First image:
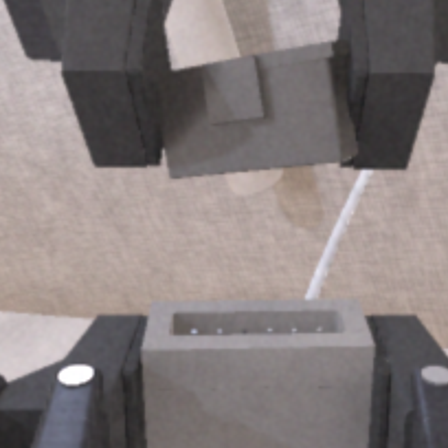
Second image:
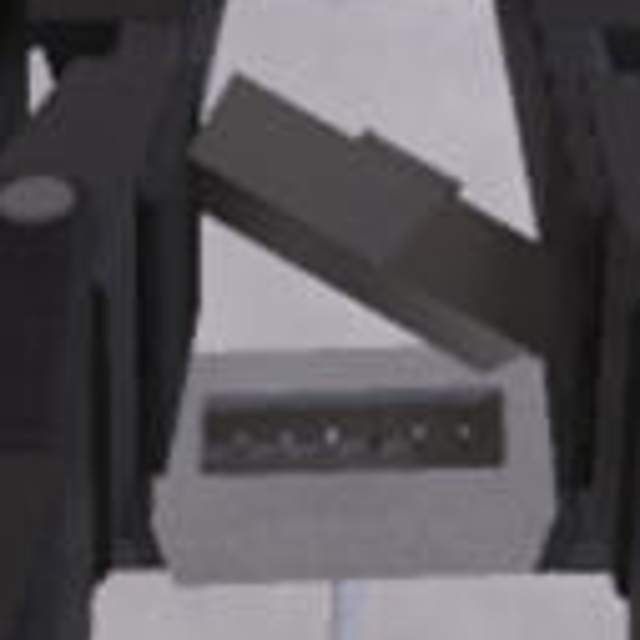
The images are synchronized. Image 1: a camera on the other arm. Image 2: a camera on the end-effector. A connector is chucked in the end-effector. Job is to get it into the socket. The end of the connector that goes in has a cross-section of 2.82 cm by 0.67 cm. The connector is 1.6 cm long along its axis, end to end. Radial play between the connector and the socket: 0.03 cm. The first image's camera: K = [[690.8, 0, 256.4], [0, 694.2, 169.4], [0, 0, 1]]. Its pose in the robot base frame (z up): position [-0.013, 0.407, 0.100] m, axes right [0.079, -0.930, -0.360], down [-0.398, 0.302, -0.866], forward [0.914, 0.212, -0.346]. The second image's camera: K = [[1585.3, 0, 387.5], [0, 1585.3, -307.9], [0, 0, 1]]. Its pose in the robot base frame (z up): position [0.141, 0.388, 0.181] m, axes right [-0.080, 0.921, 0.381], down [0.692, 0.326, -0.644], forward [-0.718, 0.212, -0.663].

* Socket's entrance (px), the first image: x=257, y=322
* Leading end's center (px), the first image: x=260, y=167
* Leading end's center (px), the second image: x=351, y=251
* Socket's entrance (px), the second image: x=353, y=430
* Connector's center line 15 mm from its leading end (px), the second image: x=384, y=214
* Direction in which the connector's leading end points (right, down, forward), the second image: [-0.18, 0.49, 0.85]
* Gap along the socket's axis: 2.89 cm
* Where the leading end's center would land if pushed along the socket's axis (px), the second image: x=350, y=369
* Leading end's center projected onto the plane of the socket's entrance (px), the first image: x=259, y=340
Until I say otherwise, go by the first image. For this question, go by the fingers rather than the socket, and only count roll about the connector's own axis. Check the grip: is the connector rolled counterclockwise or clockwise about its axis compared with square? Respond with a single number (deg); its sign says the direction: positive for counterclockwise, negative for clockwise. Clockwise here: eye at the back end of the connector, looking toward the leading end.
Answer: -25
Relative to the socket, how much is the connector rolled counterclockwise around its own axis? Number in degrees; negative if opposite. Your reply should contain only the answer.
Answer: -28
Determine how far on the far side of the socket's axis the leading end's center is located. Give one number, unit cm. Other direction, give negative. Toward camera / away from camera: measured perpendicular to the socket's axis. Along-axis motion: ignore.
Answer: -0.54
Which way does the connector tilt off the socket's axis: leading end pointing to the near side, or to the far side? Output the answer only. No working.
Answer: Near side
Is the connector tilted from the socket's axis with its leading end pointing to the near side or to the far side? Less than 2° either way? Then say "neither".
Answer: Near side
